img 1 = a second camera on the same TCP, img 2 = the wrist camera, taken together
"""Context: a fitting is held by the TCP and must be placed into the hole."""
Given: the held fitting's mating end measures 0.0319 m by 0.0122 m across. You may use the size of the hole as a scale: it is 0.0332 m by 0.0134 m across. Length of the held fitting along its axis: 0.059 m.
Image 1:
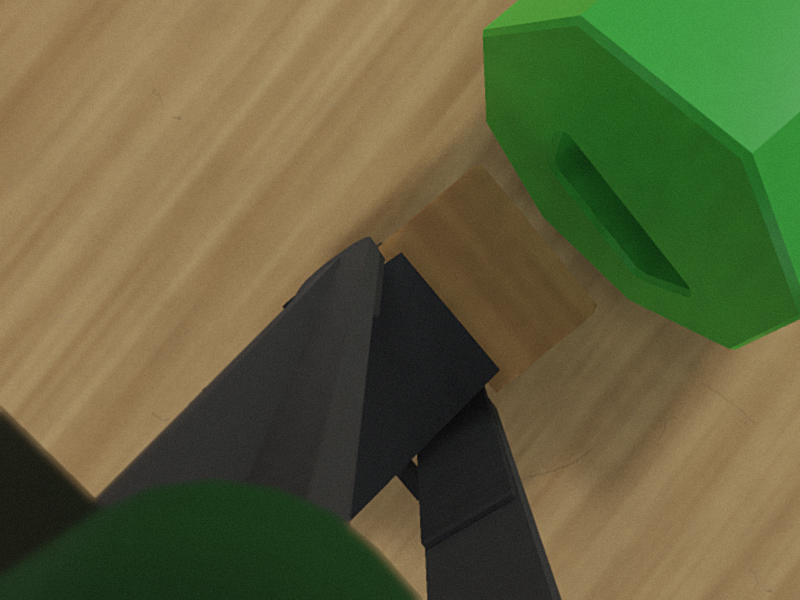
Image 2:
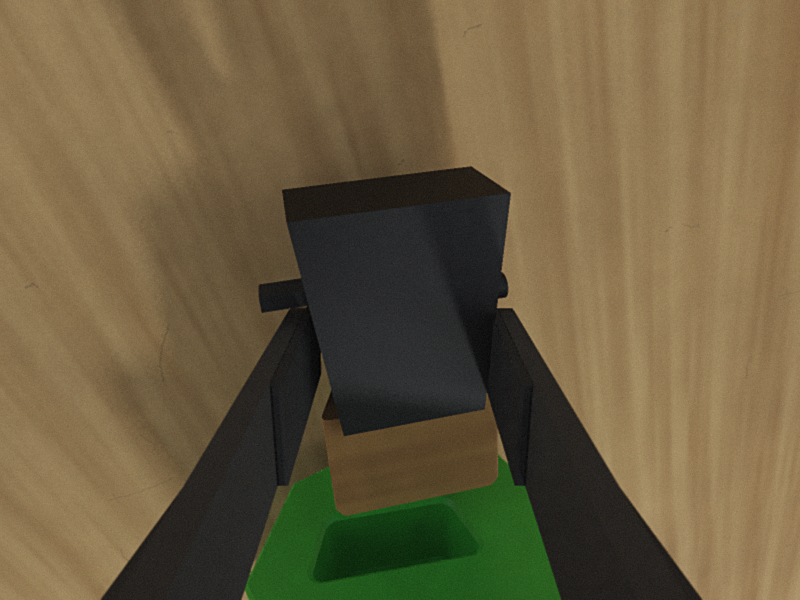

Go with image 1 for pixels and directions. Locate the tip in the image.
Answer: (534, 236)
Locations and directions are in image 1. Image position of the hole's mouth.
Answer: (609, 217)
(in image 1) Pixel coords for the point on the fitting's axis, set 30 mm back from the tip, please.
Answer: (402, 345)
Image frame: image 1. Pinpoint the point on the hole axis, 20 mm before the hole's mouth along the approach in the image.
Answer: (521, 294)
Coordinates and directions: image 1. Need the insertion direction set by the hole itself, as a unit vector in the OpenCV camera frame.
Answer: [0.76, -0.65, 0.05]
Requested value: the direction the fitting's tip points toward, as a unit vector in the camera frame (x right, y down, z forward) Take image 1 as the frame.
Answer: [0.76, -0.64, -0.07]
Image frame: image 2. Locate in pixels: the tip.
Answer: (413, 479)
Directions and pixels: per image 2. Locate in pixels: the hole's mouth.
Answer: (392, 535)
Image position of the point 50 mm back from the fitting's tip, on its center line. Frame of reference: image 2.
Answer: (393, 244)
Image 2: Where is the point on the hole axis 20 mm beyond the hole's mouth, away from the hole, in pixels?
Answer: (386, 467)
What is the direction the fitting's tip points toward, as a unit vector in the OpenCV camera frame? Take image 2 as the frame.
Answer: [0.07, 0.90, 0.43]
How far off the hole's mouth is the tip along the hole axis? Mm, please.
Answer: 11.1 mm
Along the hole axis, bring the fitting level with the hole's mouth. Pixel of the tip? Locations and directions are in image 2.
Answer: (415, 515)
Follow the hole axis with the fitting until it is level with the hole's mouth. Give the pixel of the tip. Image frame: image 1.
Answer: (581, 196)
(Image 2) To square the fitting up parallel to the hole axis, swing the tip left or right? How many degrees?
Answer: left, 0.6°
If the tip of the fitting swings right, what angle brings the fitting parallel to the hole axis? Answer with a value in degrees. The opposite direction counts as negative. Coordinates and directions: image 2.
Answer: -0.6
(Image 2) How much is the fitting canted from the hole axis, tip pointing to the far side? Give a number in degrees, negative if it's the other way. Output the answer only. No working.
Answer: -6.9
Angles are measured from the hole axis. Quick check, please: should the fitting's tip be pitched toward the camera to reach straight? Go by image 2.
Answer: No
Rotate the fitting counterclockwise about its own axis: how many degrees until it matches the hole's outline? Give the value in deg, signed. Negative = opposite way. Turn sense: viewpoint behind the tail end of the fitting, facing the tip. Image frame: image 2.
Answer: -3.1
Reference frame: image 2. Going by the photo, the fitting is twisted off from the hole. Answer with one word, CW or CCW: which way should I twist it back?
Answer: CW
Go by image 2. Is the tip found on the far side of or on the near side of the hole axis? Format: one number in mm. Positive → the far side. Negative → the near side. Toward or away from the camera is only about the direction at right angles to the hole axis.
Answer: 4.3
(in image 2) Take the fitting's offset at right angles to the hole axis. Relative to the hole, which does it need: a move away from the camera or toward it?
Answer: toward
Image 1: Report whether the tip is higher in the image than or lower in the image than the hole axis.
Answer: higher
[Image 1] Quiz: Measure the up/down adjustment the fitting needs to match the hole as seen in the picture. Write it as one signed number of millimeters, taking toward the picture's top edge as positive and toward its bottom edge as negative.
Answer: -6.0 mm
